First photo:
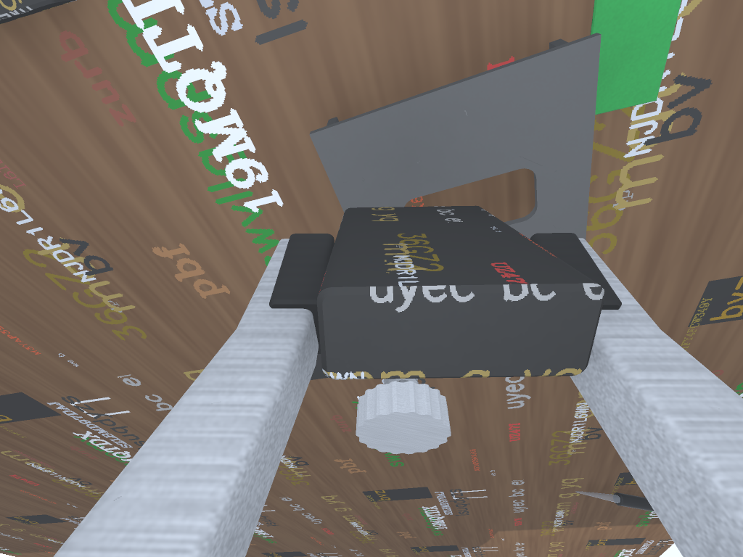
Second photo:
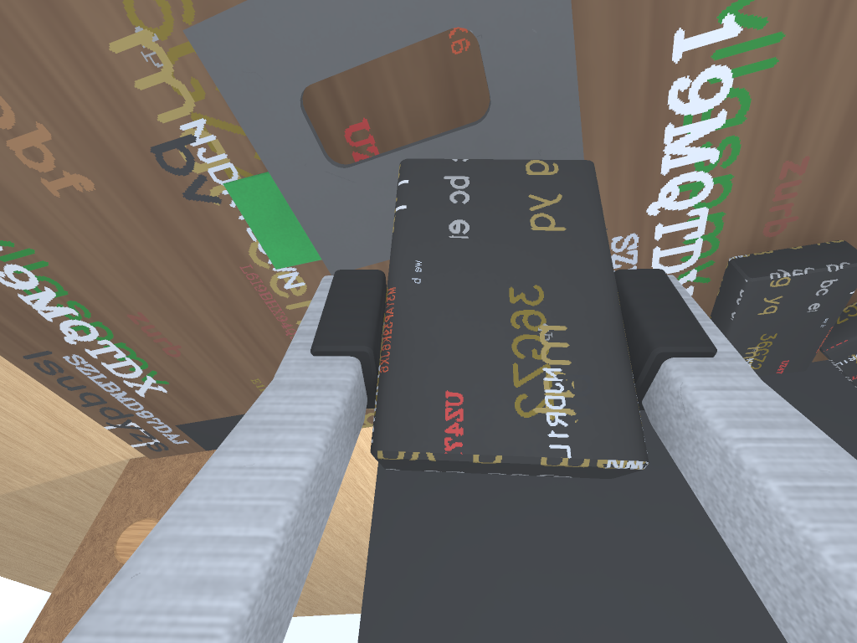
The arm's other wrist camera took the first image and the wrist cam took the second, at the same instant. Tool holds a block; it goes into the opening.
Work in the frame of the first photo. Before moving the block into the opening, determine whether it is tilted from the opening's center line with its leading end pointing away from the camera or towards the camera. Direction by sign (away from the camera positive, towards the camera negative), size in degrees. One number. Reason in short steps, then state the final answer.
If it were straight, the block would be seen about 35° from end-on
It's seen about 16° from end-on
Its back end leans 35 - 16 = 19° towards the camera, so its leading end points away from the camera
Answer: 19
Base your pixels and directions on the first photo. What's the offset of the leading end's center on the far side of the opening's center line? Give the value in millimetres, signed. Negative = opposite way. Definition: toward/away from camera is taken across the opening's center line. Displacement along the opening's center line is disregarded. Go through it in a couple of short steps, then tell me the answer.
The first photo: leading end at (412, 232), opening at (469, 210)
The second photo: leading end at (492, 184), opening at (395, 105)
Let g be the gap along the axis, d the offset away from the first photo's camera, and s the offset to the right in the first photo
s ≈ -17.1 mm
In the first photo it looks 0.3 mm out along the axis: 0.56 g + 0.82 d + 0.1 s = 0.3
In the second photo it looks 7.4 mm out along the axis: 0.28 g - 0.77 d + 0.57 s = 7.4
Solving: g = 23.6 mm, d = -13.7 mm
Answer: -13.7
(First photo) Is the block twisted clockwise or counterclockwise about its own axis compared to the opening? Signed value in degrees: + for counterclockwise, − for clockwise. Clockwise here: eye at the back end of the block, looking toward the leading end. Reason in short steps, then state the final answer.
Across its leading end, its midline runs from (347, 233) to (477, 231)
Matched to the opening, that would run from (351, 251) to (476, 211)
So it's rolled about 18° clockwise
Answer: -18
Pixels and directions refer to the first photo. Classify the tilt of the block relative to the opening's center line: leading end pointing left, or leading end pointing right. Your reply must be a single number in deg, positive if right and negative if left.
-8
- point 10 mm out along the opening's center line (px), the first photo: (475, 227)
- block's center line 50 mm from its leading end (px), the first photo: (454, 325)
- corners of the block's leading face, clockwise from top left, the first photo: (346, 210), (479, 208), (475, 253), (348, 255)
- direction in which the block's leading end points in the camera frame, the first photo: [-0.01, -0.37, 0.93]
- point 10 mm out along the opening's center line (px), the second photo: (391, 119)
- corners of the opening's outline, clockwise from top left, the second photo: (292, 91), (473, 19), (494, 118), (332, 173)
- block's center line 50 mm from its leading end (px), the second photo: (501, 447)
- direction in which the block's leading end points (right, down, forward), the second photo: [0.04, -0.90, 0.44]
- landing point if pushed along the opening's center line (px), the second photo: (483, 140)
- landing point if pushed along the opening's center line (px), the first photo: (407, 188)
